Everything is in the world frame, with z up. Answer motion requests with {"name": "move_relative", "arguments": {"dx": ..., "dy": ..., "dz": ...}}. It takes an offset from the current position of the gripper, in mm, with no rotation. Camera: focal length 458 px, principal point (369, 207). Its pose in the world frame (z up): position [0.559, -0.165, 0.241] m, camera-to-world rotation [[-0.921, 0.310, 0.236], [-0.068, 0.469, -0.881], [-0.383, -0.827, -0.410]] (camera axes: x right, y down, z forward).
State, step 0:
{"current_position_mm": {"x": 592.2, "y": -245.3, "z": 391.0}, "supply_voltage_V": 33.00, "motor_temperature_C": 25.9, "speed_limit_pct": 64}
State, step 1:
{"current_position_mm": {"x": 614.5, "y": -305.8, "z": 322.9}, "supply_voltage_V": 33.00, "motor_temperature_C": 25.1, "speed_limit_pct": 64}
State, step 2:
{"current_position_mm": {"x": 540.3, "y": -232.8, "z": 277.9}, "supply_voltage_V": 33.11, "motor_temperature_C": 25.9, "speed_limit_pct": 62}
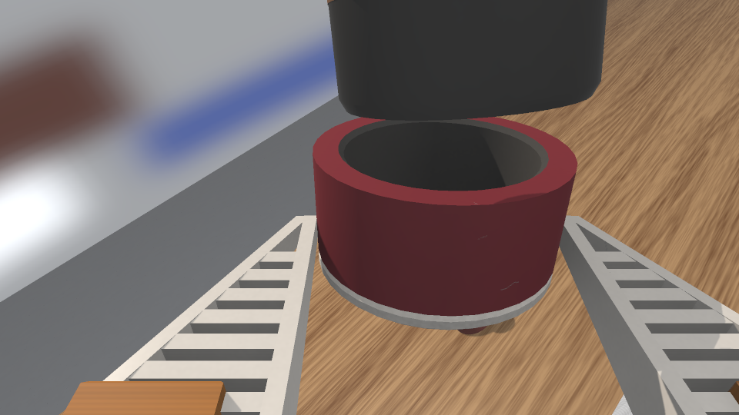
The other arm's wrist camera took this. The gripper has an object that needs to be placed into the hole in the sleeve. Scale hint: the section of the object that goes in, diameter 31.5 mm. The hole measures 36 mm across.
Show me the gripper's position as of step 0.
{"x": 592.2, "y": -245.3, "z": 391.0}
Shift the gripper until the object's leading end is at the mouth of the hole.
{"name": "move_relative", "arguments": {"dx": 5.9, "dy": -22.1, "dz": -13.5}}
